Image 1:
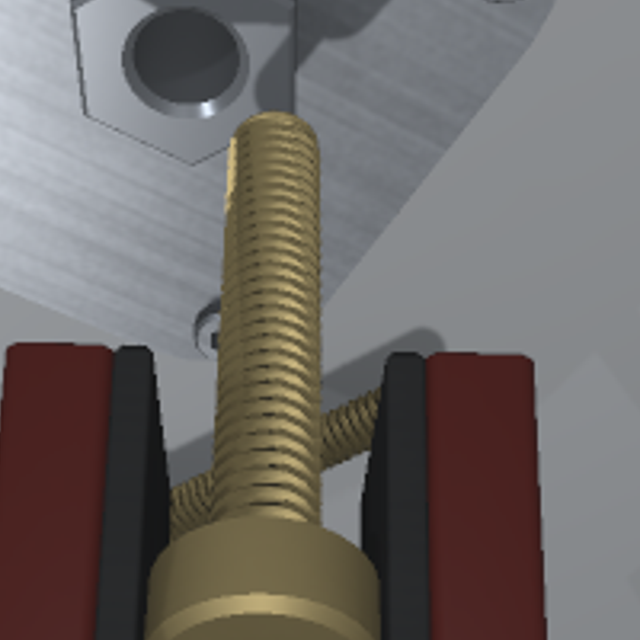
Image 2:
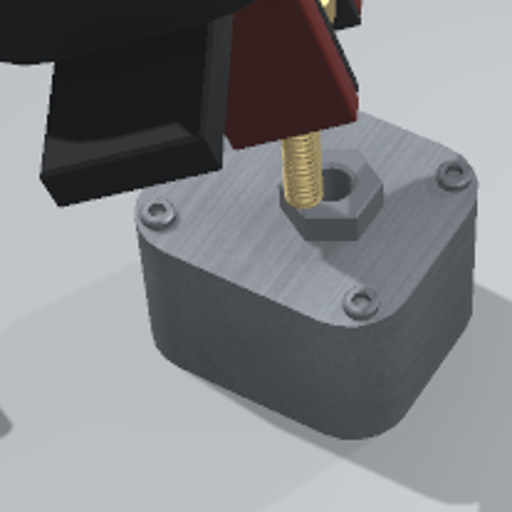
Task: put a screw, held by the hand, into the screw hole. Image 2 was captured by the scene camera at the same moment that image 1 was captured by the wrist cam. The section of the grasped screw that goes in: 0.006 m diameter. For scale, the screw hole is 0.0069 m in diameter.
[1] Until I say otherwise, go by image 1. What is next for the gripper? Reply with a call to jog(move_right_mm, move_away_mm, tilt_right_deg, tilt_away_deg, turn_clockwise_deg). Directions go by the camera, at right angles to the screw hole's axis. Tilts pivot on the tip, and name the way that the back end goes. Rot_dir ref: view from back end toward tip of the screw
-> jog(-6.0, -3.6, 0, 0, 0)
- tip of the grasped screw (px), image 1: [274, 147]
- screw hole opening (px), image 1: [185, 64]
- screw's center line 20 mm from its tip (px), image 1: [269, 361]
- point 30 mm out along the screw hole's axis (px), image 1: [155, 395]
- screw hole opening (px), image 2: [330, 181]
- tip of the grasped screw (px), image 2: [303, 196]
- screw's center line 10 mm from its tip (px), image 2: [301, 149]
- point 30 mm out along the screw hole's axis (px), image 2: [325, 34]
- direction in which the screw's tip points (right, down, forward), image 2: [0.03, 0.48, 0.88]
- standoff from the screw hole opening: 3.2 mm
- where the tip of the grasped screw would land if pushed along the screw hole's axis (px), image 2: [304, 210]
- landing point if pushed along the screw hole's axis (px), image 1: [275, 118]
